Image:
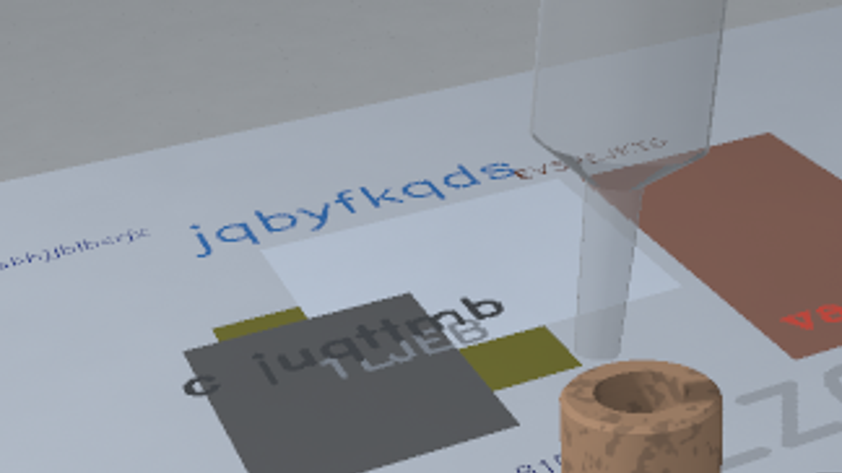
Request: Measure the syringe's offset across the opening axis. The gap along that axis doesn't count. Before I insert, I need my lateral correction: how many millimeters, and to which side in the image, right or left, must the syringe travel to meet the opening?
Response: 3 mm, right
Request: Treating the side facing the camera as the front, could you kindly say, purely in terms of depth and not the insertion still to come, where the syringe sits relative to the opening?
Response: In front of it
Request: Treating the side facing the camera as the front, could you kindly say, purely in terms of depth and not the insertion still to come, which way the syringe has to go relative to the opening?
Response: Toward the back
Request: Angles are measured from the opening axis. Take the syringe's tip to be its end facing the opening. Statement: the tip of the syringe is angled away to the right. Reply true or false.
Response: false
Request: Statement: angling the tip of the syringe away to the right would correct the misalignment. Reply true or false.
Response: true
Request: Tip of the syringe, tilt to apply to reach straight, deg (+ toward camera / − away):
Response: -2.0°
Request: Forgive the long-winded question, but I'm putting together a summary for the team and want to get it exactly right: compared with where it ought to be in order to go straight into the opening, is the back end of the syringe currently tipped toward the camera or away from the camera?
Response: Away
